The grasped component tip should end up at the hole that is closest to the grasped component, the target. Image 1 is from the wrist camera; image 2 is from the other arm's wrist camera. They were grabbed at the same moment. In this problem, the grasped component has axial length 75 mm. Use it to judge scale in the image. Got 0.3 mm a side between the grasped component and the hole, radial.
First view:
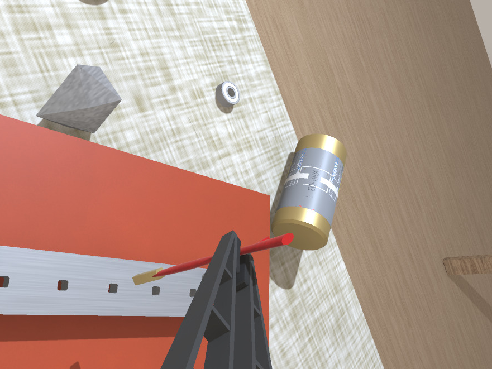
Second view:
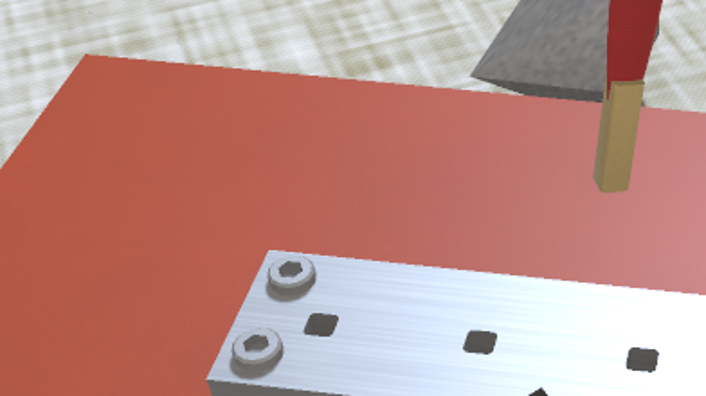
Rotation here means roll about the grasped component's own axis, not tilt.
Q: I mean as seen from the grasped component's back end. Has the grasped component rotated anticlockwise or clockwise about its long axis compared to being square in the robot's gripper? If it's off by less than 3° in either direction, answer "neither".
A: Clockwise

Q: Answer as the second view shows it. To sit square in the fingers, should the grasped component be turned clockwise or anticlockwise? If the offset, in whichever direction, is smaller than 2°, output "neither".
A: Anticlockwise

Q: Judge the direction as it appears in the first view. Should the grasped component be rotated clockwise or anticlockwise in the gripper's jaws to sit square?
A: Anticlockwise

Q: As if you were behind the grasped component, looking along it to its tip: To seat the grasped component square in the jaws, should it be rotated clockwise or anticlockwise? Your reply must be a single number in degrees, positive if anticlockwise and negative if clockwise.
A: 21

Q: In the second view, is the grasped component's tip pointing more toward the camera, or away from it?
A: Away
